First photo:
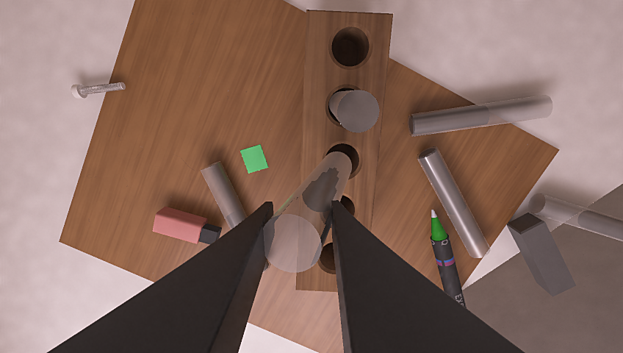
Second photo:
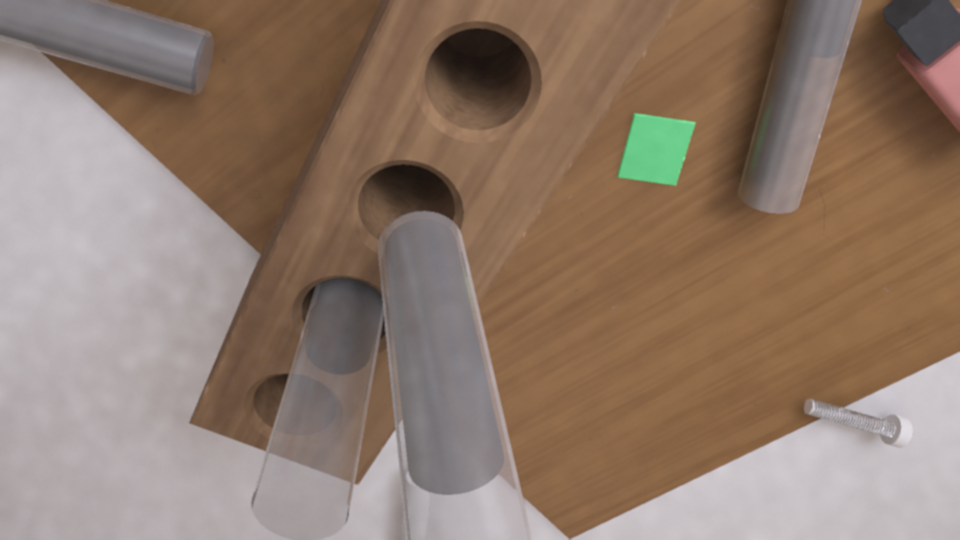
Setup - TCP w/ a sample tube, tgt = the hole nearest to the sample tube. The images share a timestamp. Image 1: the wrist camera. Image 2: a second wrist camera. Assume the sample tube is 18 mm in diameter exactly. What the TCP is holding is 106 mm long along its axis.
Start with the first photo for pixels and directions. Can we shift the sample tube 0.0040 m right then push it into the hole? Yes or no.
No. Tilt the sample tube's tail end 11° right, pivoting on its tip. Then make that move, and guide it straight in.
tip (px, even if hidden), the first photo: [337, 166]
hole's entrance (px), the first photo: [342, 161]
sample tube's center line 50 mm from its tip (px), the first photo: [323, 189]
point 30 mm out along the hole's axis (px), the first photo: [346, 172]
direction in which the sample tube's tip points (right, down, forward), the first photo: [0.20, -0.24, 0.95]
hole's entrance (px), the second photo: [405, 212]
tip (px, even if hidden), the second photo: [420, 243]
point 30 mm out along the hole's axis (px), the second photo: [392, 289]
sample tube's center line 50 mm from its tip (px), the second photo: [449, 422]
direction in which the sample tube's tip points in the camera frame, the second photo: [-0.15, -0.62, 0.77]
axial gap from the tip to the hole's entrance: 0.0114 m
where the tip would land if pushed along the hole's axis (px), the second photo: [423, 216]
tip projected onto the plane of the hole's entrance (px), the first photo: [336, 162]
